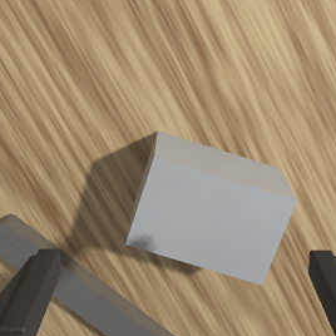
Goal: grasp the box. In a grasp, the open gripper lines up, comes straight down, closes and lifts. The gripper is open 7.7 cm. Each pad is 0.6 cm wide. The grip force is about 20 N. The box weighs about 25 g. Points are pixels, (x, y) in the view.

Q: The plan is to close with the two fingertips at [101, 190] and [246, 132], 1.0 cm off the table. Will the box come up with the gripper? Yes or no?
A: No
